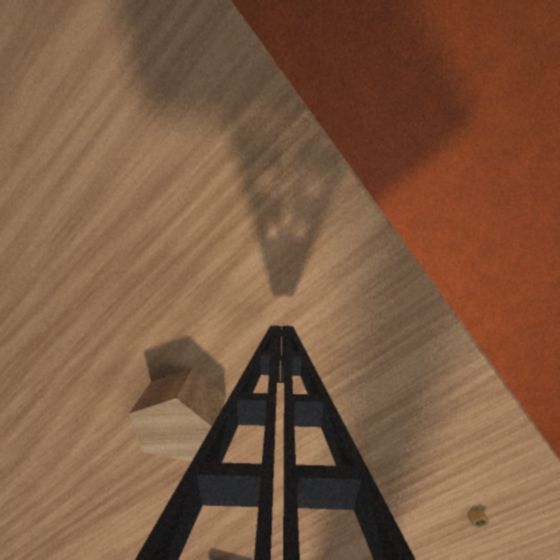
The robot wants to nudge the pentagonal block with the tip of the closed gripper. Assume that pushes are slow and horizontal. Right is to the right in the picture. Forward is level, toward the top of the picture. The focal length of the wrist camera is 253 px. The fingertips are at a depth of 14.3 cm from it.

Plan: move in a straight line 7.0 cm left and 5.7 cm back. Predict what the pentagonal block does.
It slides, and turns counterclockwise by about 25° (seen from above).
